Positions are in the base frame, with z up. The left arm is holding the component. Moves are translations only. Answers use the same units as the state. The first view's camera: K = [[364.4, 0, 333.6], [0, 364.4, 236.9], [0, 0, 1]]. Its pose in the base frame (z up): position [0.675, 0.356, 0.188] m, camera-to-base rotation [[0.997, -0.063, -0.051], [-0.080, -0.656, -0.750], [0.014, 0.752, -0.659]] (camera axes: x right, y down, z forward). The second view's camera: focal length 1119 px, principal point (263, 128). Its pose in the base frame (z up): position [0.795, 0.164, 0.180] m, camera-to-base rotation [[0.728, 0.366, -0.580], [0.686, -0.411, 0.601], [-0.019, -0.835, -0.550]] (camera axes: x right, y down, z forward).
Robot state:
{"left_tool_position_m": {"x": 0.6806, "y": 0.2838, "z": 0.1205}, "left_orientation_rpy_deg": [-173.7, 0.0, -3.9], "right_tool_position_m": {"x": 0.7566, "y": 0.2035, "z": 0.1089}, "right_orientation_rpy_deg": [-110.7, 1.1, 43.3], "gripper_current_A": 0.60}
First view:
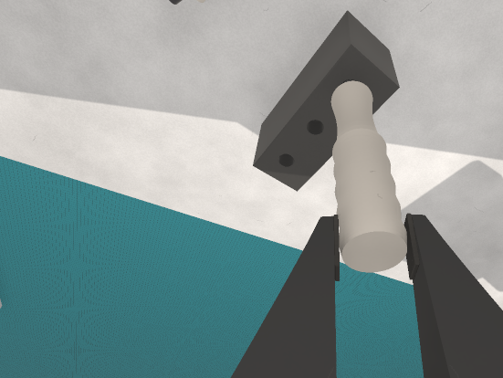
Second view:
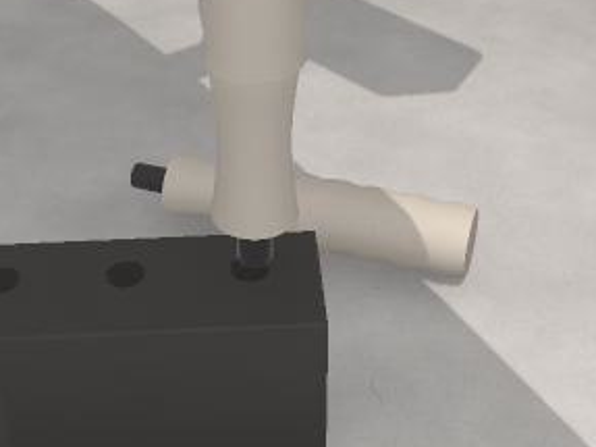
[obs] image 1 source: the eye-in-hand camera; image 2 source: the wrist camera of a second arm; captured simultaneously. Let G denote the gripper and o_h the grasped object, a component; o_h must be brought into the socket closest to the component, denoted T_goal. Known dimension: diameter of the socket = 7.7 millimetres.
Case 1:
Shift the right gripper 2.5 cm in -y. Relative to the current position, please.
{"x": 0.0000, "y": -0.0250, "z": 0.0000}

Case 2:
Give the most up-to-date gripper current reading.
0.60 A

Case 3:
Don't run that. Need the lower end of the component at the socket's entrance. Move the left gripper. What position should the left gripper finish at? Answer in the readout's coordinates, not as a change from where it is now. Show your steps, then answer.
Now at {"x": 0.6806, "y": 0.2838, "z": 0.1205}
Move by {"x": -0.0001, "y": -0.0014, "z": -0.0021}
x: 0.6806 - 0.0001 = 0.6805
y: 0.2838 - 0.0014 = 0.2824
z: 0.1205 - 0.0021 = 0.1184
=> {"x": 0.6805, "y": 0.2824, "z": 0.1184}
